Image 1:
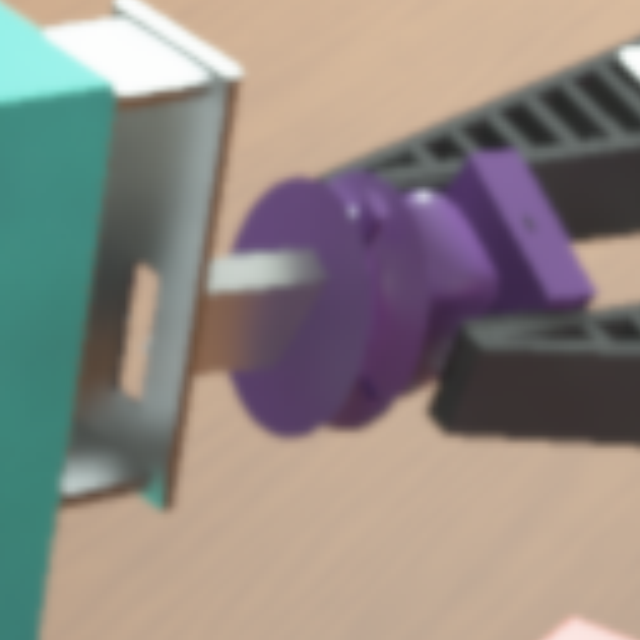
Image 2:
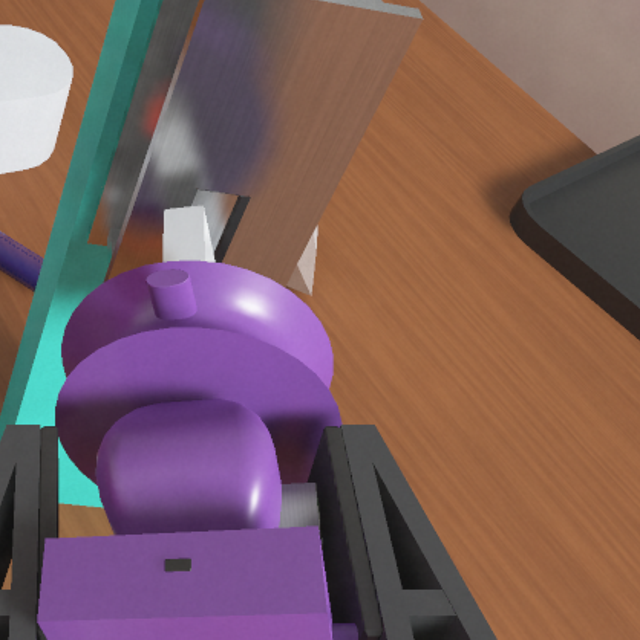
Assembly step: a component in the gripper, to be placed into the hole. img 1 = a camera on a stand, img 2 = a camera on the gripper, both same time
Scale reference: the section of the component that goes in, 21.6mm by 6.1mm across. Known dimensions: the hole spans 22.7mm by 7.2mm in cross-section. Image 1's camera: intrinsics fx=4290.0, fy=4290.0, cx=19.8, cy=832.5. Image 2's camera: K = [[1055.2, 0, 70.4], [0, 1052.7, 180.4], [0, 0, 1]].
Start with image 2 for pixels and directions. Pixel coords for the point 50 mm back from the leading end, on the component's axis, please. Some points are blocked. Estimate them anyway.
[198, 548]

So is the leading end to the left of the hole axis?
Yes

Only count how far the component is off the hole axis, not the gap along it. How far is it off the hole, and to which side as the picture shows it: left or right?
1.0 mm to the left

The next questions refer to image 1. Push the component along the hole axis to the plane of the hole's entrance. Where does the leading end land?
[156, 324]

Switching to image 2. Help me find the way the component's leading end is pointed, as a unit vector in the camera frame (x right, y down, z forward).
[0.07, -0.69, 0.72]

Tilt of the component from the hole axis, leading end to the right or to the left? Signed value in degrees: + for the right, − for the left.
5

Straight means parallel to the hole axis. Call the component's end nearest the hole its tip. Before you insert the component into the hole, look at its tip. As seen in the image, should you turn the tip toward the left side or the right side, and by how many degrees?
The left side, 5 degrees

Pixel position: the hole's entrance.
[200, 247]

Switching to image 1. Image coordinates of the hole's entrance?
[148, 330]

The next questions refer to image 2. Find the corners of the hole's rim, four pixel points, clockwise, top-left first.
[198, 193], [243, 200], [201, 295], [160, 289]

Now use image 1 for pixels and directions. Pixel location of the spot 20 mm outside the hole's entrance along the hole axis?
[250, 311]

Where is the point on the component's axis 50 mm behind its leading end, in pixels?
[434, 294]

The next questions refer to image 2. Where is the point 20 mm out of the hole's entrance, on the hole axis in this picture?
[213, 343]

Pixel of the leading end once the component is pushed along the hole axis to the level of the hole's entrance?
[192, 237]

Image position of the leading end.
[194, 252]

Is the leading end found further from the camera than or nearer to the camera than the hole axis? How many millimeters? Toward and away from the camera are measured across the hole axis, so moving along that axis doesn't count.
Nearer, 2.5 mm

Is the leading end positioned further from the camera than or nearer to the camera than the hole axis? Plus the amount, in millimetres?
Nearer, 2.5 mm

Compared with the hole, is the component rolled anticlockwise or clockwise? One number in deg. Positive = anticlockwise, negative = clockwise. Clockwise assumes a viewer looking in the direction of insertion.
25

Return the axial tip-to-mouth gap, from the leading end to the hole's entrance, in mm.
3.4 mm

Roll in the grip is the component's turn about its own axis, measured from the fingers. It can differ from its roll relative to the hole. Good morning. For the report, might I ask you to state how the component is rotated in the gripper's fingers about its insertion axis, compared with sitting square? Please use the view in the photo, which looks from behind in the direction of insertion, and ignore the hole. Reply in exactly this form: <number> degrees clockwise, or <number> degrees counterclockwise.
13 degrees counterclockwise

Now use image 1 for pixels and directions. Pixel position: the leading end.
[174, 321]

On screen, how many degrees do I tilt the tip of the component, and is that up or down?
4°, down

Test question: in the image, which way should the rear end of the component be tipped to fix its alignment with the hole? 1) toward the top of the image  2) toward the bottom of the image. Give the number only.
1

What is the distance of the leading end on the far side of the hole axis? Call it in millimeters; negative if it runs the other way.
-2.6

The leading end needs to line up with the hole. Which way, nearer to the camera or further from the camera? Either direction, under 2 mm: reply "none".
Further
